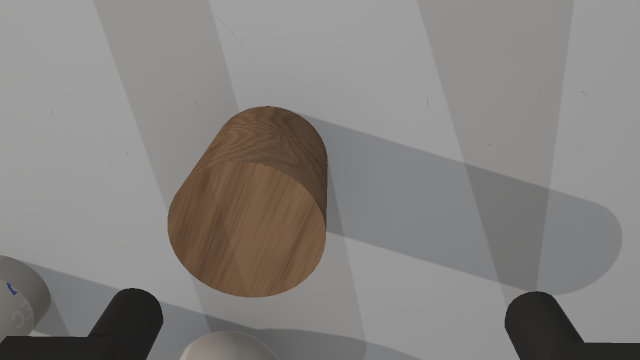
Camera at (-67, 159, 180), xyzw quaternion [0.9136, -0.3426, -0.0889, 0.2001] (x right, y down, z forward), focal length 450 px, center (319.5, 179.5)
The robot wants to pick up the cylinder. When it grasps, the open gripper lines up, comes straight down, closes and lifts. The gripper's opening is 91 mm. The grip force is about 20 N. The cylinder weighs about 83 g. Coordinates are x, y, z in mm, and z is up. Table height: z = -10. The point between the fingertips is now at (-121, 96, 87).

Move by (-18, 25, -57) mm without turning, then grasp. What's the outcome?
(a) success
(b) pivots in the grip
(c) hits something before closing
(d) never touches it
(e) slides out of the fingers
a

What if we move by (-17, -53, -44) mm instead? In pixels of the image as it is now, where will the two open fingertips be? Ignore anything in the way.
(273, 333) and (500, 336)

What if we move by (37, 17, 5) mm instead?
(201, 197) and (619, 198)
